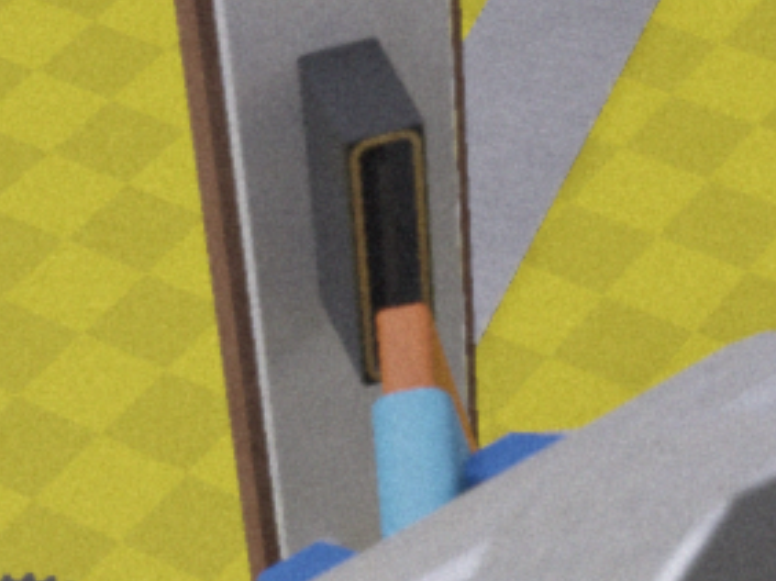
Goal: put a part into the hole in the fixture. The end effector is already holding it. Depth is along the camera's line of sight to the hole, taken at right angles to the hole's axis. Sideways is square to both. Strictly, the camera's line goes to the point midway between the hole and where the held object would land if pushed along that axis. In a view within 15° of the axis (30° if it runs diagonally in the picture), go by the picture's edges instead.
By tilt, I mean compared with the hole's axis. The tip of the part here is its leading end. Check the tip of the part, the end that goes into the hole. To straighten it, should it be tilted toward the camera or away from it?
Away from it

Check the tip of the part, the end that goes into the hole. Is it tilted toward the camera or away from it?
Toward the camera

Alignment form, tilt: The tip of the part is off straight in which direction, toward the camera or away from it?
The tip is off straight by 9° toward the camera.

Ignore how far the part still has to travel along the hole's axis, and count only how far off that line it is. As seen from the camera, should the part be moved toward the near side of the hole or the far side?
near

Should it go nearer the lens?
Yes

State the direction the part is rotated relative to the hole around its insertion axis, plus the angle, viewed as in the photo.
counterclockwise, 11°

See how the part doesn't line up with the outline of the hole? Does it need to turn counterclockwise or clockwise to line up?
clockwise

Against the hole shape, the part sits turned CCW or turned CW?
CCW

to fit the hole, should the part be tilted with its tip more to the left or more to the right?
left

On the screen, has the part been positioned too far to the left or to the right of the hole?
It has been positioned too far to the left.
